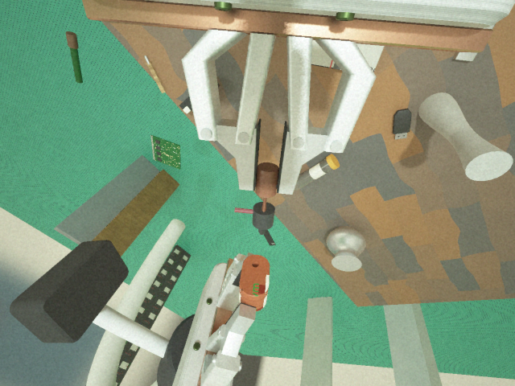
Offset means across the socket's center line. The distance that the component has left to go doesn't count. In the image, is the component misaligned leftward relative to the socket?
No
